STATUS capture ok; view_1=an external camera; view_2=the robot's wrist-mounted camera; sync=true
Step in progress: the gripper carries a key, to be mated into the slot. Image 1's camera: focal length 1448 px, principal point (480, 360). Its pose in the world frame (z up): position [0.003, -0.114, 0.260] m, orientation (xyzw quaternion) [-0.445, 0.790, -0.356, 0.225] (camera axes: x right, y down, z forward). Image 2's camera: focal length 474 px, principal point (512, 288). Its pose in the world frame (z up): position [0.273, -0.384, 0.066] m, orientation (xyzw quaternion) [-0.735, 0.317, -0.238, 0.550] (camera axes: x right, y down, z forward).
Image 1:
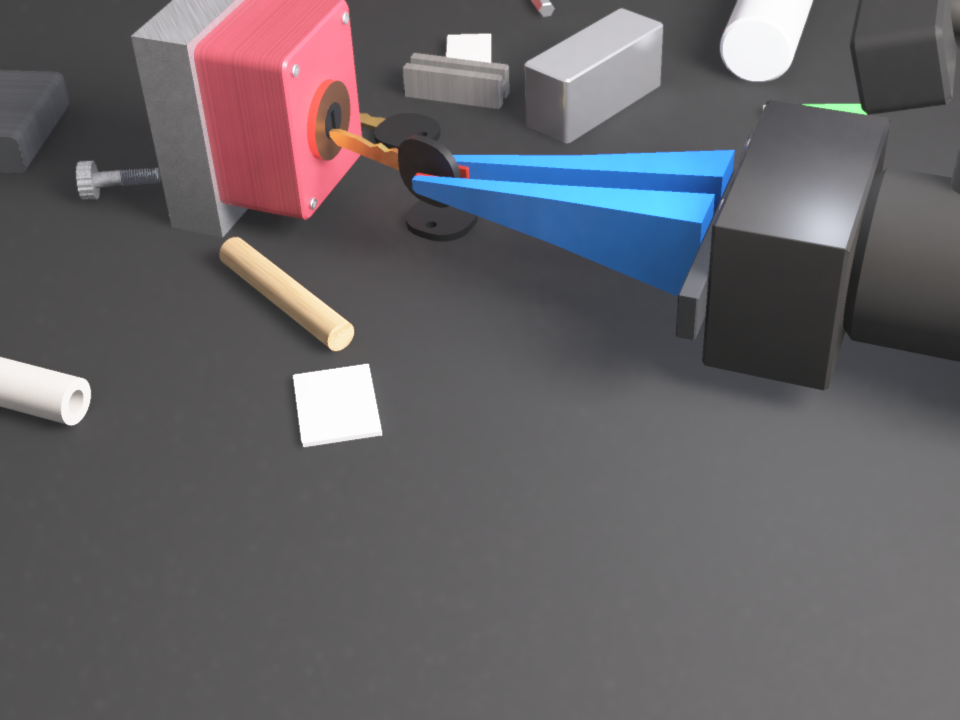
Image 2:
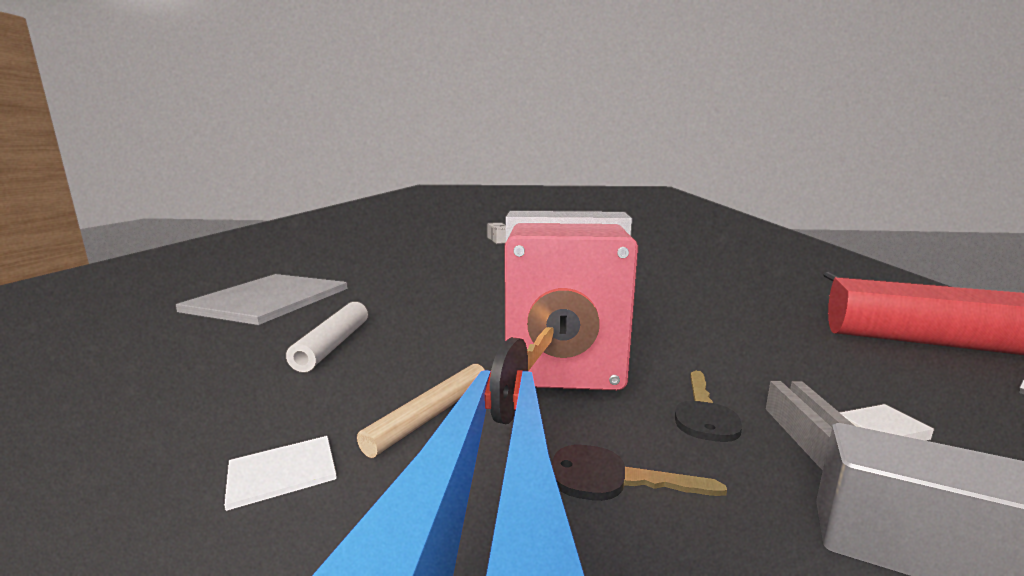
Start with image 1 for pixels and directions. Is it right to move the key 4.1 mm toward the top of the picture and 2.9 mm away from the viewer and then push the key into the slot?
No. Swing the key's tail end 9° toward the top of the picture and 14° away from the viewer, pivoting on its tip. Then make that move, and push it straight in.
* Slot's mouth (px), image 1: (333, 120)
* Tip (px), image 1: (331, 132)
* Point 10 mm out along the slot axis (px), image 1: (359, 125)
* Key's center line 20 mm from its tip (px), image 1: (375, 150)
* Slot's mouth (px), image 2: (563, 324)
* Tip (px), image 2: (550, 330)
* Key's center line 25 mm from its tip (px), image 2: (529, 355)
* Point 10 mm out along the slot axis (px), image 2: (563, 334)
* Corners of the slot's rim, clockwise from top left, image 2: (560, 315), (566, 315), (566, 334), (559, 333)
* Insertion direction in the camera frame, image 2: [0.08, -0.28, 0.96]
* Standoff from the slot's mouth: 1.4 mm
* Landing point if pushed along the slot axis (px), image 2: (550, 328)
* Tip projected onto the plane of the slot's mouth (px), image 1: (327, 132)
